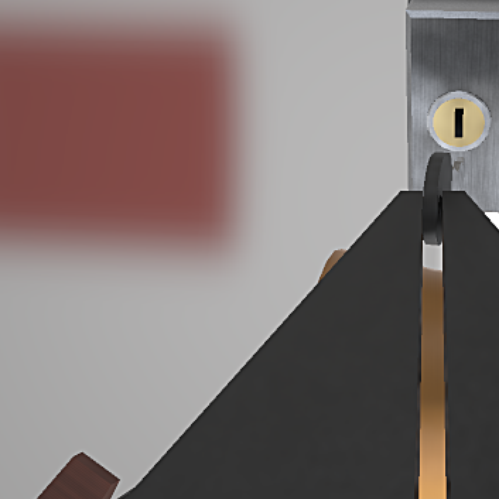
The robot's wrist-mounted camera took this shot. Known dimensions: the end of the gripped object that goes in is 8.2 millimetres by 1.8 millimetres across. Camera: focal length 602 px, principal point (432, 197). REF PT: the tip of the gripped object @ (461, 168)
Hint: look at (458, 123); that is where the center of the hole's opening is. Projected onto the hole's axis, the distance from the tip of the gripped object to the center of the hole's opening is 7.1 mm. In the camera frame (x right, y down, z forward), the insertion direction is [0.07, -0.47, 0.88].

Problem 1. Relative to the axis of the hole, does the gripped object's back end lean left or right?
left

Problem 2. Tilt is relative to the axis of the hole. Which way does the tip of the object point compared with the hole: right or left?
Right

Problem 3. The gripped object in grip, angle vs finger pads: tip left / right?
right

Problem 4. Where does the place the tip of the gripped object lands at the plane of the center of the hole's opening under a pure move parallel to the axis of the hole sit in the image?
(462, 157)

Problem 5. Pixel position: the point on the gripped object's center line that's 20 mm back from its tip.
(450, 182)

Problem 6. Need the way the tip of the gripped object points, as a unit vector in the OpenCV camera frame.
[0.19, -0.22, 0.96]

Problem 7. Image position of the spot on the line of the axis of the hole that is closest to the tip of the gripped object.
(457, 132)

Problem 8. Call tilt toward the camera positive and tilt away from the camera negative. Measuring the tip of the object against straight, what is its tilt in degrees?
-15°

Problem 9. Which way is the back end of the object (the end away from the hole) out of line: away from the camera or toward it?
Toward it

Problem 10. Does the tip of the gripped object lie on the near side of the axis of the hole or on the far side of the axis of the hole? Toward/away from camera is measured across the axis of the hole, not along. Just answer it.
far side

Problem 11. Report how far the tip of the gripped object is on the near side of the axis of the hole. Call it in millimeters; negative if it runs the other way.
-10.3
